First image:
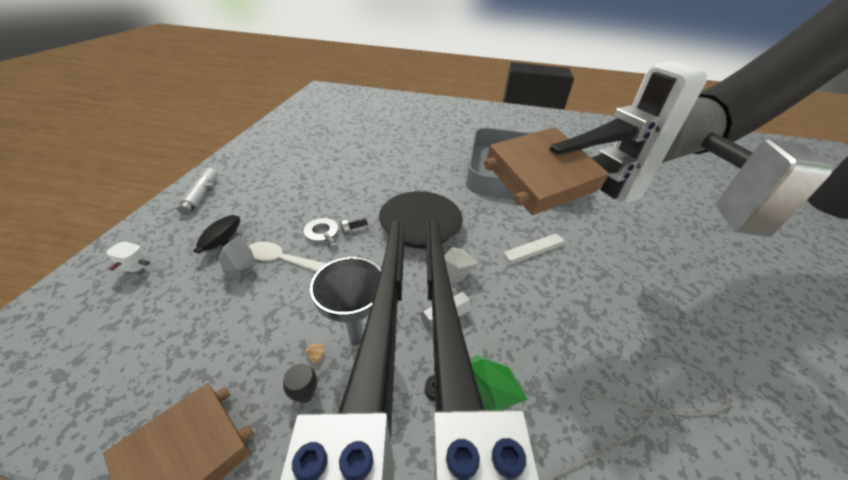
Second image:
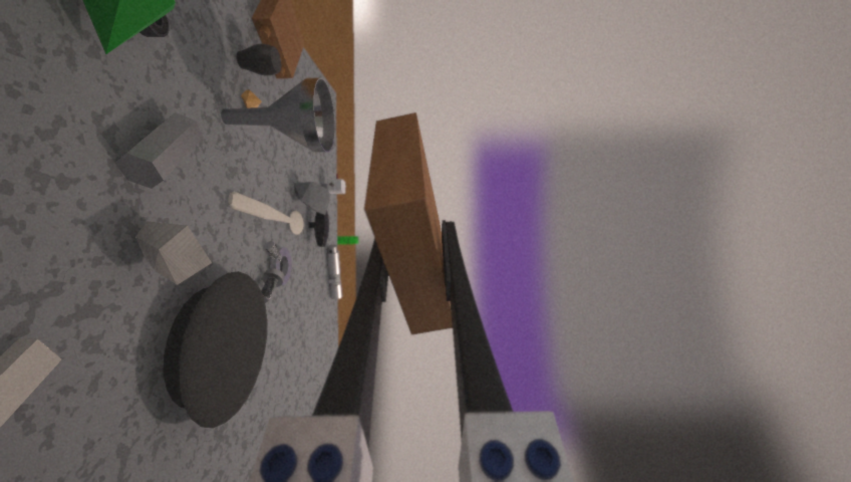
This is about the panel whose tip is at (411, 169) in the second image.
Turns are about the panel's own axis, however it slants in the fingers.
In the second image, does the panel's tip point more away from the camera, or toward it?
Away

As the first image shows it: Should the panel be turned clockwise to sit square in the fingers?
No
